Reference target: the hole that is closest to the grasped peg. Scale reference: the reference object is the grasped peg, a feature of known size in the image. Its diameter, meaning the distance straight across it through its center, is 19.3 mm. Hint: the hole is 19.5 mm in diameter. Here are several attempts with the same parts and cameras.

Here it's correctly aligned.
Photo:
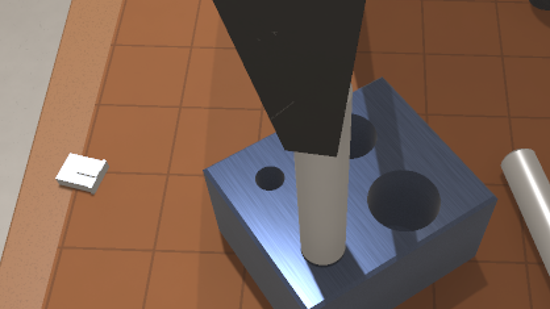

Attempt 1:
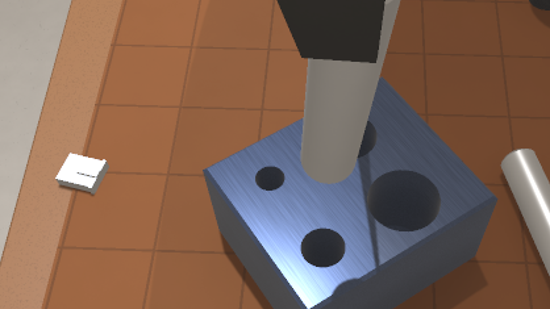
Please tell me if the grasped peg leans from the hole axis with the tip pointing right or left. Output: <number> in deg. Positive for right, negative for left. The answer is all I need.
-4
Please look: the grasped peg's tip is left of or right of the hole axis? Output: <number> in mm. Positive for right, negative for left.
2.1

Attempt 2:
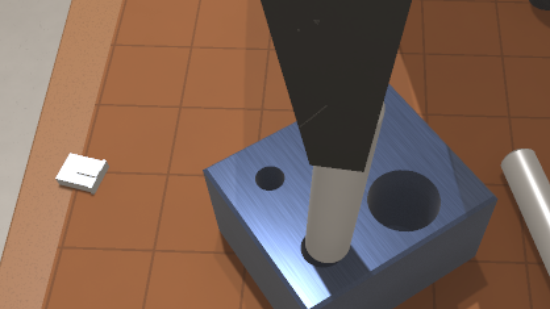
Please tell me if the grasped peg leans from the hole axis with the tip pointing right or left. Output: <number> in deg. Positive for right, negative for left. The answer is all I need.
-4
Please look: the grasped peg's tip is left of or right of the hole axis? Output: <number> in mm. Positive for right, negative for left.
1.8
